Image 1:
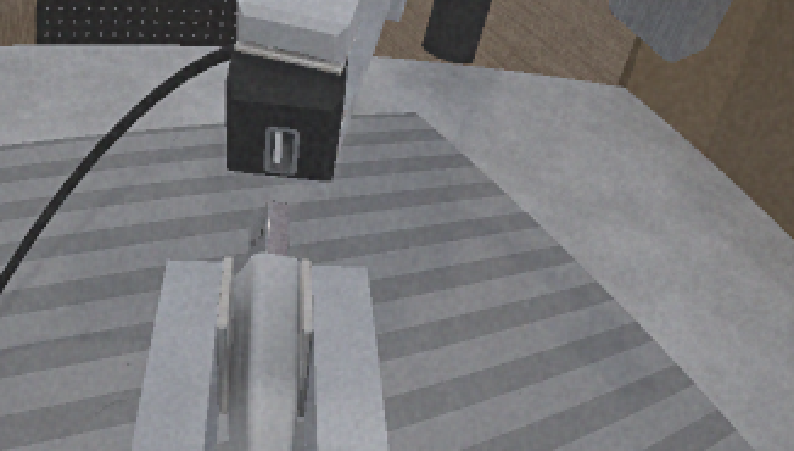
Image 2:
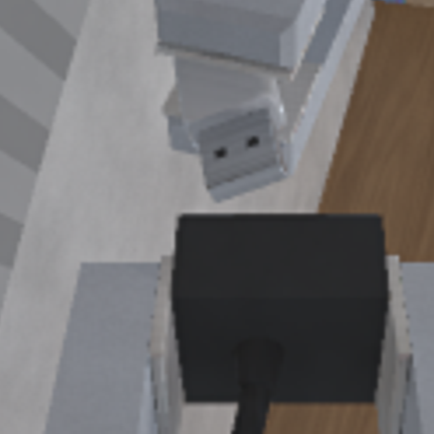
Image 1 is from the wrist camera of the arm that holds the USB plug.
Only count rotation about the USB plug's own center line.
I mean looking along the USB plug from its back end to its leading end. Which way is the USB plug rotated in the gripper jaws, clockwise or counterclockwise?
clockwise
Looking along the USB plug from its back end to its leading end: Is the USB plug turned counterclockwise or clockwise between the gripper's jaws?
clockwise
